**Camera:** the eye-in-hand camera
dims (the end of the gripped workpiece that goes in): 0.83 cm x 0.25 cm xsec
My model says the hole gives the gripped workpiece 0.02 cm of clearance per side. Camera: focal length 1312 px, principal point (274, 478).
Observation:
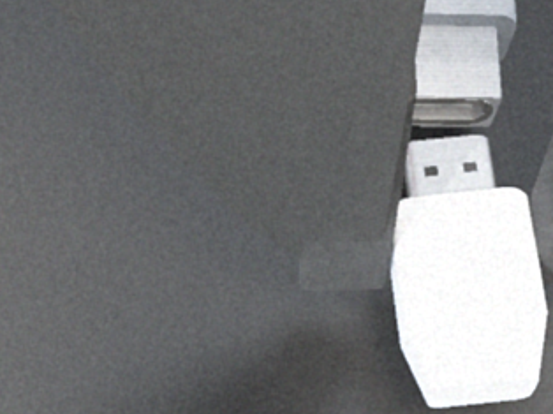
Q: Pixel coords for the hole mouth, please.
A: (440, 111)
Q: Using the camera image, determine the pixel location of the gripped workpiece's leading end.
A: (444, 143)
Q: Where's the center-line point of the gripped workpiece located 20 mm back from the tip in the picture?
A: (474, 341)
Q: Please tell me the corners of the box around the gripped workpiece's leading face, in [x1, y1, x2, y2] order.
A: [401, 134, 487, 153]
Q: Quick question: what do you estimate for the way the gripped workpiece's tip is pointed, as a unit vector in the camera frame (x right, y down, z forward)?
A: [-0.10, -0.96, 0.26]
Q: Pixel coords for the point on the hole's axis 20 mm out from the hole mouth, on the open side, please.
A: (451, 295)
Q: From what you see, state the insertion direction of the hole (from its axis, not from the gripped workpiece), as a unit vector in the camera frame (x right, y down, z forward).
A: [-0.02, -0.97, 0.26]
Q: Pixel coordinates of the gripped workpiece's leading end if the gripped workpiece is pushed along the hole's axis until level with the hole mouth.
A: (440, 75)
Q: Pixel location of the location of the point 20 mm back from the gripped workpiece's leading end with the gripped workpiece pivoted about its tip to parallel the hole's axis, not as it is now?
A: (456, 342)
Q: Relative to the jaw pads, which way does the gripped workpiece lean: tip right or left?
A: left
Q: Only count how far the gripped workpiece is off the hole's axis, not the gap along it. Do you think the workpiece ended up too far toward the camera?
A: Yes
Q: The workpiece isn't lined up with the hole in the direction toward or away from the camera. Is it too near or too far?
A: Too near
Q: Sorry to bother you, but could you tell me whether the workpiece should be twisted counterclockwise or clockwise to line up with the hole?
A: Clockwise
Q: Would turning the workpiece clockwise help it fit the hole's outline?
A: Yes.
